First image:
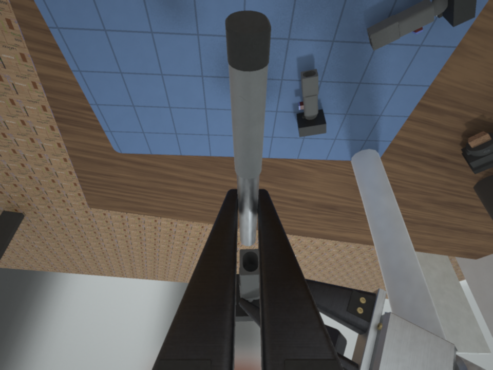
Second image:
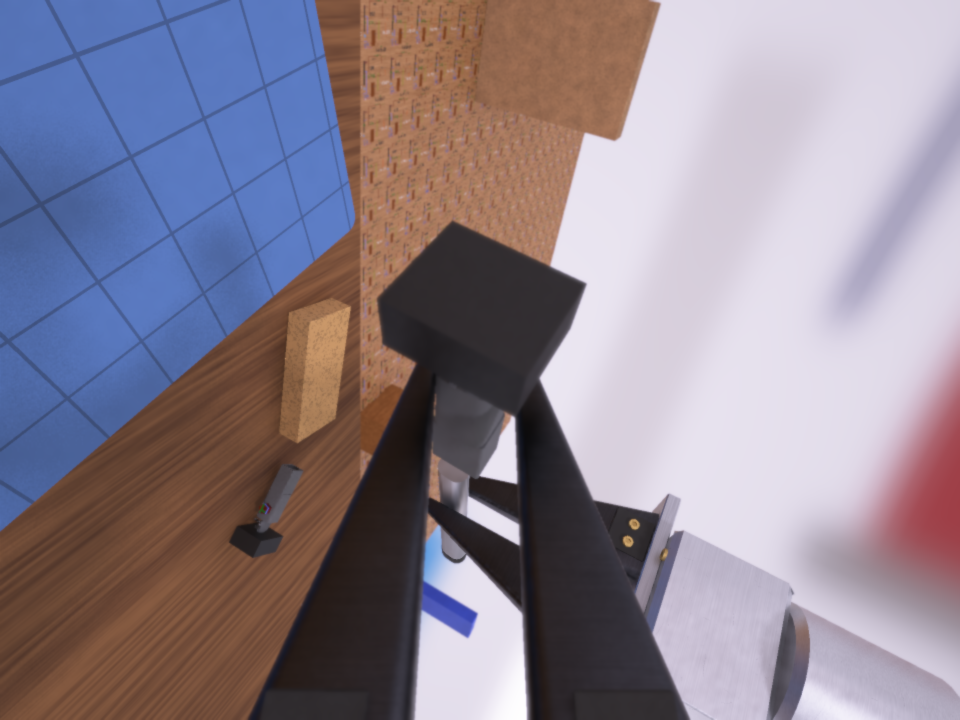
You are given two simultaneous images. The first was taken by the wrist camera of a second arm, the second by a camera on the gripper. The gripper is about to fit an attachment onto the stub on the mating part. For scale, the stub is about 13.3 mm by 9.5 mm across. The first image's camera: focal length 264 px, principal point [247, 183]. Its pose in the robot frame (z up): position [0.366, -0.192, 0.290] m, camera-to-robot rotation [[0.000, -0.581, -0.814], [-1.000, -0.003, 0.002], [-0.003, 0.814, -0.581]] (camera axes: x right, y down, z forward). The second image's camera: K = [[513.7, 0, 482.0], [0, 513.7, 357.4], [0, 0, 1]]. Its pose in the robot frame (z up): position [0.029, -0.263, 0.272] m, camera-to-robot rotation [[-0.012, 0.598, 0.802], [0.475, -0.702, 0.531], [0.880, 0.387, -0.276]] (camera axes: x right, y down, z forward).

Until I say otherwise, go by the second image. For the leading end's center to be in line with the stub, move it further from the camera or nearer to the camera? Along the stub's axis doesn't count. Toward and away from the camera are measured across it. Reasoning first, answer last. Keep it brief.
The second image: leading end at [465, 449], stub at [453, 468]
The first image: leading end at [250, 261], stub at [247, 236]
Let g be the gap along the axis, d the offset away from the second image's camera, and s the offset to the right in the second image
s ≈ 4.1 mm
In the second image it looks 6.3 mm out along the axis: 0.4 g + 0.92 d - 0.02 s = 6.3
In the first image it looks 16.7 mm out along the axis: 0.44 g - 0.44 d + 0.78 s = 16.7
Solving: g = 26.2 mm, d = -4.5 mm
Answer: Further
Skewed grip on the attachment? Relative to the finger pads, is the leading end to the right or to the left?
Left
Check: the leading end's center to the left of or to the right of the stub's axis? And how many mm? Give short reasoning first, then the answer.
Leading end at [465, 449], stub at [453, 468]
Gap along the axis ≈ 26.0 mm
Pushed straight on, it lands at [464, 479]
Its miss has a component of 10.6 px to the right
Scale that way ≈ 2.56 px/mm
Offset = 10.6 / 2.56 = 4.1 mm
Answer: 4.1 mm right
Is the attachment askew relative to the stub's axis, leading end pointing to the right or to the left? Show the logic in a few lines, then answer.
Leading end at [465, 449]
50 mm back along its center line: [474, 372]
If it were straight, that would be at [467, 368]
The difference has a component of 7.1 px to the right
At about 3.72 px/mm, that's 7.1 / 3.72 = 1.9 mm
Its rear end leans asin(1.9 / 50) = 2° that way, so its leading end points to the left
Answer: Left
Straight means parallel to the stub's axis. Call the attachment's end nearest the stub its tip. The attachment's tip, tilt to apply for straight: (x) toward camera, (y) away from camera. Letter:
x
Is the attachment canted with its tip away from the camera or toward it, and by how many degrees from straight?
Tip away from the camera, 2°
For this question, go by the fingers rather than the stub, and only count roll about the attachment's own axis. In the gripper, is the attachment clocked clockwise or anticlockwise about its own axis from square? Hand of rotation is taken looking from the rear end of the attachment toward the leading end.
Clockwise
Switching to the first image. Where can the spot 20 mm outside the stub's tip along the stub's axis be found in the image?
[247, 249]
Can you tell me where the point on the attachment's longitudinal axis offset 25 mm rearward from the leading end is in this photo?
[250, 275]
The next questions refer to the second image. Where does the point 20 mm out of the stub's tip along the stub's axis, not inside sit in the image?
[453, 445]
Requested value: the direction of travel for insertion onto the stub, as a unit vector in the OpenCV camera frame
[-0.04, 0.58, 0.81]
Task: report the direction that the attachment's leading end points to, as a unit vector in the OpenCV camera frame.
[-0.08, 0.56, 0.82]
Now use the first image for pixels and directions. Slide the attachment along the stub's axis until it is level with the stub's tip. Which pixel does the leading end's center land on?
[250, 244]
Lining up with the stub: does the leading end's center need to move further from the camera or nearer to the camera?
Further
